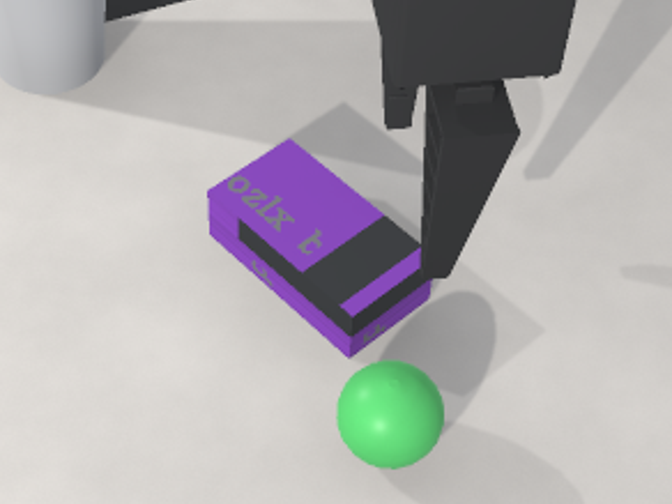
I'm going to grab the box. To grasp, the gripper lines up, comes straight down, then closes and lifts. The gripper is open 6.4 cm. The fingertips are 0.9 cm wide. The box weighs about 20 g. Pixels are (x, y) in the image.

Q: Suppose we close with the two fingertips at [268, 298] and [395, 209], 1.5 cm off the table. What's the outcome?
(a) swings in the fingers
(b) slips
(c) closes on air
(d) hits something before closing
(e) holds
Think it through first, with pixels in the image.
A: Way in: clear.
The fingers overlap it by 1.1 cm from their tips.
Width at the pads: 4.0 cm
Once gripped, the pads press on it head-on.
Weight: about 20 g
Center of mass: [318, 244], 0.8 cm horizontally from the middle of where it's gripped
The pads can hold that.
Answer: e
